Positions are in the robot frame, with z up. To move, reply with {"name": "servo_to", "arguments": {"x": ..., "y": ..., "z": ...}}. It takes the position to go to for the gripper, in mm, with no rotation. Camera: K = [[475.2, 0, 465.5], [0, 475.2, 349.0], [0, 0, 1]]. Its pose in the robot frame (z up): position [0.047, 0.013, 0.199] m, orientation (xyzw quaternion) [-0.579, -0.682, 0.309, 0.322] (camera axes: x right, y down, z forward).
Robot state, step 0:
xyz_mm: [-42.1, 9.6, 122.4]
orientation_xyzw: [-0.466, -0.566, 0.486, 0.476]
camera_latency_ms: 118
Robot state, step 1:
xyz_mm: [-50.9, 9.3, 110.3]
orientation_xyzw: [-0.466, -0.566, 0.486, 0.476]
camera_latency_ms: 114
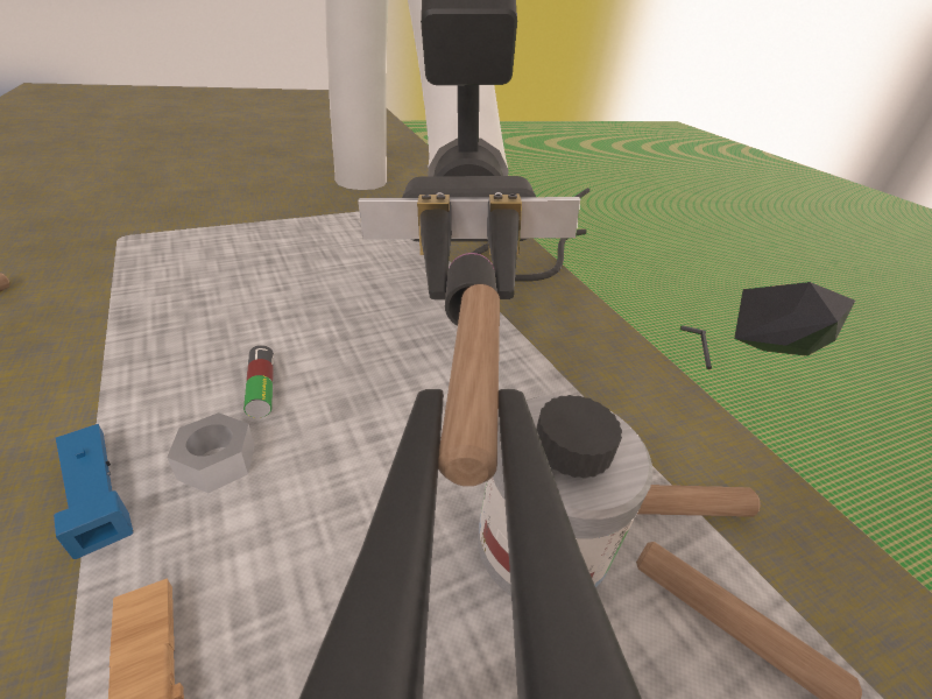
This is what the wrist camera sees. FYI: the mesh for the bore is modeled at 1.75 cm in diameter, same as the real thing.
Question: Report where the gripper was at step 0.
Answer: [-42.1, 9.6, 122.4]
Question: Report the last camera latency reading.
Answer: 114 ms
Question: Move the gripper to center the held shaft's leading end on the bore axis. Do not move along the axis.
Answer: {"name": "servo_to", "arguments": {"x": -50.1, "y": 6.4, "z": 103.6}}
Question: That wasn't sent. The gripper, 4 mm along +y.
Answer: {"name": "servo_to", "arguments": {"x": -50.9, "y": 13.3, "z": 110.3}}
